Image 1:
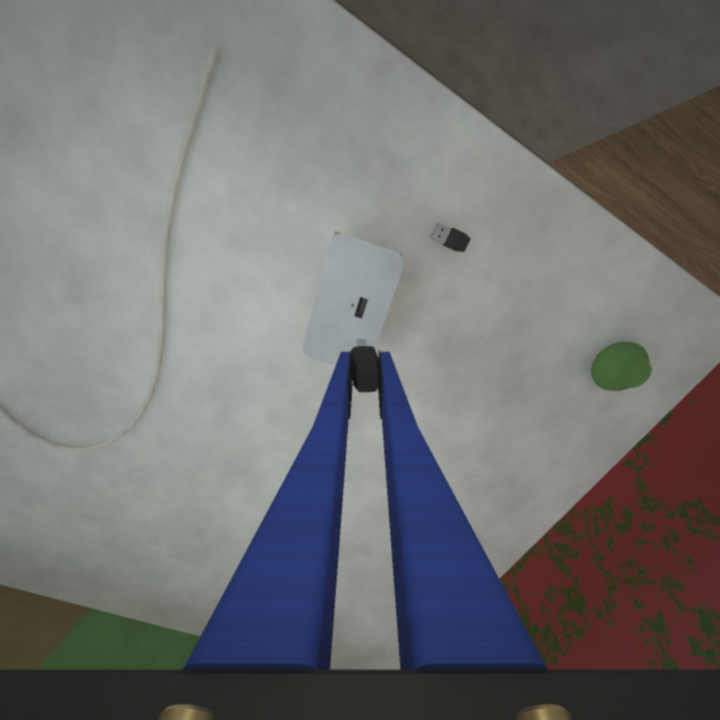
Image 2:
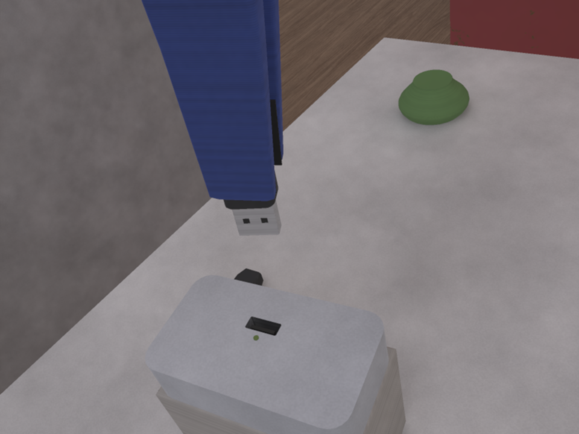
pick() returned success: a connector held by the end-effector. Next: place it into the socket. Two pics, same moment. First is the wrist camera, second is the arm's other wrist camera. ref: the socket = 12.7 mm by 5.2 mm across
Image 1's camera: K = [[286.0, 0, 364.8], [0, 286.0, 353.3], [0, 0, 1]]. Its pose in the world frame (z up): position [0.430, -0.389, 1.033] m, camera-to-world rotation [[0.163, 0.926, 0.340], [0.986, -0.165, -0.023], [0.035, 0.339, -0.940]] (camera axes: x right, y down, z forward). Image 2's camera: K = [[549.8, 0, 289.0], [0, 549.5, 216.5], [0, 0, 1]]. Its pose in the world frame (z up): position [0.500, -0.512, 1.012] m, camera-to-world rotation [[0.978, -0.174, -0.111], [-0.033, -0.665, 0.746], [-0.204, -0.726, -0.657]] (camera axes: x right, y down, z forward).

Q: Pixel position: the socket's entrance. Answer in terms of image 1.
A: (361, 307)
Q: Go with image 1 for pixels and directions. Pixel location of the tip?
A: (361, 350)
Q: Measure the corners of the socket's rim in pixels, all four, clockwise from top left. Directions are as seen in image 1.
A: (360, 296), (368, 299), (362, 318), (354, 316)
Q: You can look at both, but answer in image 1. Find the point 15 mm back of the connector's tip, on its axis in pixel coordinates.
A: (363, 363)
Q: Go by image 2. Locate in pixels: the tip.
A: (260, 230)
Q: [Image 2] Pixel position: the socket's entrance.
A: (263, 325)
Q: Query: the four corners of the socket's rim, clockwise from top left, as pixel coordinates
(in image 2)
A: (251, 316), (282, 324), (275, 336), (244, 327)
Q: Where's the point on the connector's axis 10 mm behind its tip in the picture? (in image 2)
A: (253, 203)
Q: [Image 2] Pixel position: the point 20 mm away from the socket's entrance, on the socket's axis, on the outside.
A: (248, 289)
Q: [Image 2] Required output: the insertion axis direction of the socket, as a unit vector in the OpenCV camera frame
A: [0.20, 0.73, 0.66]
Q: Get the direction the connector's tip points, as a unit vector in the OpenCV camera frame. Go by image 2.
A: [0.16, 0.77, 0.62]
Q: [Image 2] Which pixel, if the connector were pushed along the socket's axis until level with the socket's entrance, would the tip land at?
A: (293, 328)
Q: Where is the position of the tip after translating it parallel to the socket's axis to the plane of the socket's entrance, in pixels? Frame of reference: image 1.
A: (359, 325)
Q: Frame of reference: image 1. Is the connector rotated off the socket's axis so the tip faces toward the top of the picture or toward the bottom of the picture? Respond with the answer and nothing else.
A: Up
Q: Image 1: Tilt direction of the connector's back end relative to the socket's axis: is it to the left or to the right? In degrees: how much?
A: 3° right
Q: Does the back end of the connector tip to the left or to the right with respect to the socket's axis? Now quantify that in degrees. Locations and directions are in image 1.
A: 3° right
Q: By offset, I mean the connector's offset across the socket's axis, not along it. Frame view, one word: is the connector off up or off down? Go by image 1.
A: down
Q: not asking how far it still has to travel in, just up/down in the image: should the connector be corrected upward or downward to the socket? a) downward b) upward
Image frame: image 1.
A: b
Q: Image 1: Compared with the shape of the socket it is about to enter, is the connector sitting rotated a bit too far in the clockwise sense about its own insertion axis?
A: No
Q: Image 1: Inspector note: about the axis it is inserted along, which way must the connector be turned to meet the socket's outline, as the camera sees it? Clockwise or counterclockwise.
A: clockwise
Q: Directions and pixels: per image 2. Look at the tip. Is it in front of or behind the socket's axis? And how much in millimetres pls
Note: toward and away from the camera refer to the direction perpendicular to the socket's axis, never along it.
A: 5.7 mm in front
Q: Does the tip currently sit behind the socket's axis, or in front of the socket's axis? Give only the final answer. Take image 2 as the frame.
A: In front
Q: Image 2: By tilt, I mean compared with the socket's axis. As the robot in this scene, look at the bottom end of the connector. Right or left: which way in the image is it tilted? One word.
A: left
